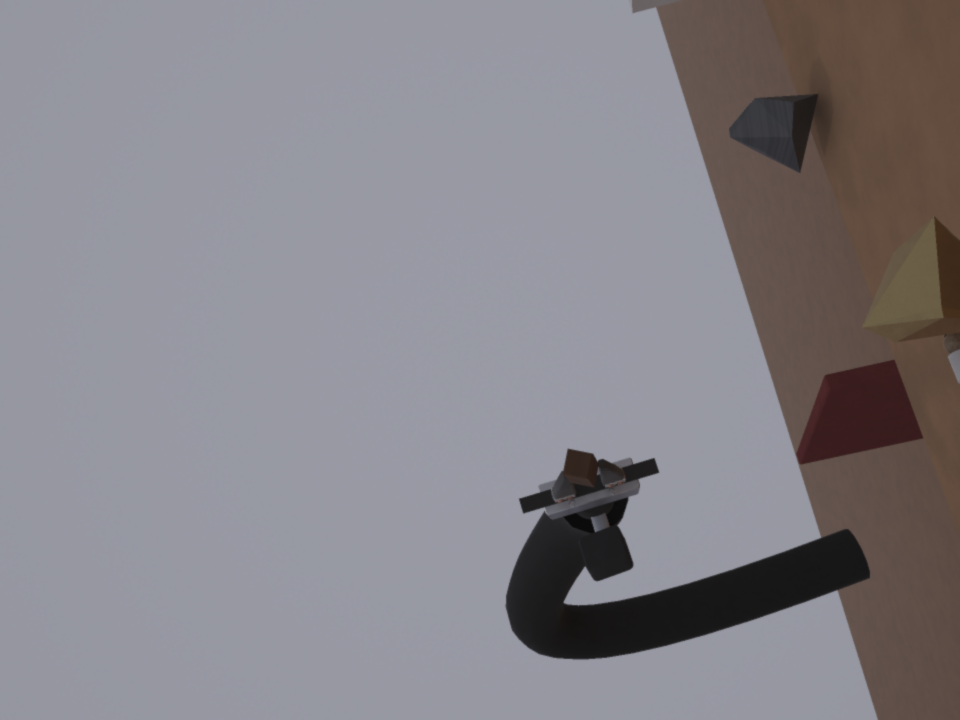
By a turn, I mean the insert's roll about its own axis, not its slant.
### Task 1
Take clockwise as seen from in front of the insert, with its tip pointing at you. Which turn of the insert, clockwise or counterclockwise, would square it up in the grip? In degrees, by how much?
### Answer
Counterclockwise, 28°
